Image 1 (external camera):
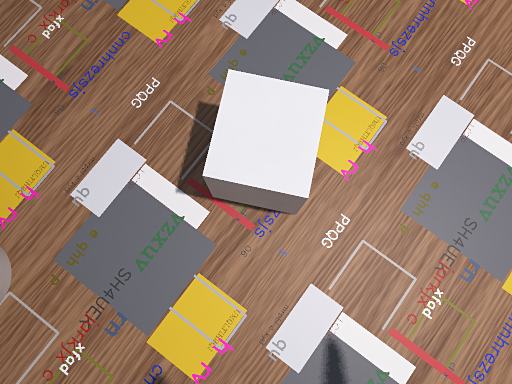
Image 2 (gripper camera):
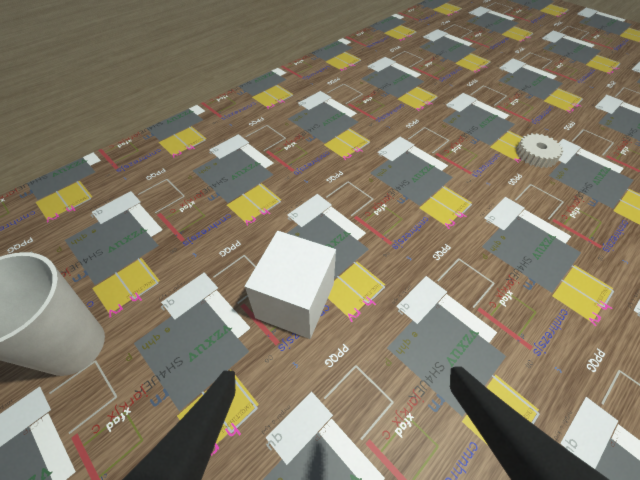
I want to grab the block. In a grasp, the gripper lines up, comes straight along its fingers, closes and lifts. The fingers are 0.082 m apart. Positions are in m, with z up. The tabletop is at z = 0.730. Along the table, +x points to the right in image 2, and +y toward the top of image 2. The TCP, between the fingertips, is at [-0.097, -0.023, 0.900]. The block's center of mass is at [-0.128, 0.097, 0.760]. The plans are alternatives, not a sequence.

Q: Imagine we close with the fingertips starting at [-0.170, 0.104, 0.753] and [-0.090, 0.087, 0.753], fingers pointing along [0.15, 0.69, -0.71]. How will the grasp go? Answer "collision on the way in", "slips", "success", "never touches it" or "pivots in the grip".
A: success

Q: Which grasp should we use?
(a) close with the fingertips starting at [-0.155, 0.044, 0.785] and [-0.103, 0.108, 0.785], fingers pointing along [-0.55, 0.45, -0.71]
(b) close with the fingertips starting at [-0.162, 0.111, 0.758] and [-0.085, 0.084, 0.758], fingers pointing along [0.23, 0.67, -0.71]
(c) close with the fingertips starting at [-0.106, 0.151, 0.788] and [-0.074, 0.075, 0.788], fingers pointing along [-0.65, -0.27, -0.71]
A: (b)

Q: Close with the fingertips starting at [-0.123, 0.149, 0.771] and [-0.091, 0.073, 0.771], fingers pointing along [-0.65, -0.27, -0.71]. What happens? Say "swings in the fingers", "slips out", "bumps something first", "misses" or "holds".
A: slips out
